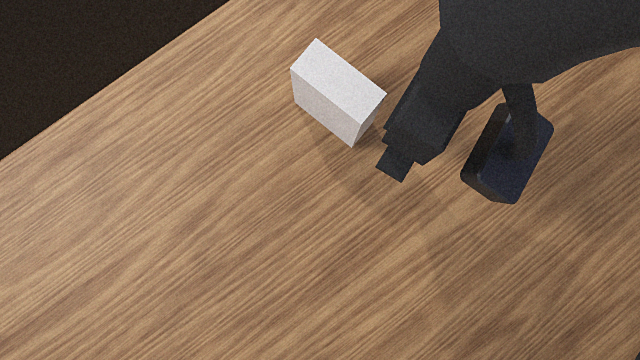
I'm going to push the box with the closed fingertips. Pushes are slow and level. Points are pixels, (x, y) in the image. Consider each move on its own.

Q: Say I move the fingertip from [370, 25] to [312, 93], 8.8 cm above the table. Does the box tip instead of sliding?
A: Yes

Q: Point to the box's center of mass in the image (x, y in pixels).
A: [335, 98]

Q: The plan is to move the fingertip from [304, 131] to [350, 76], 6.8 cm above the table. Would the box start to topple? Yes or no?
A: Yes
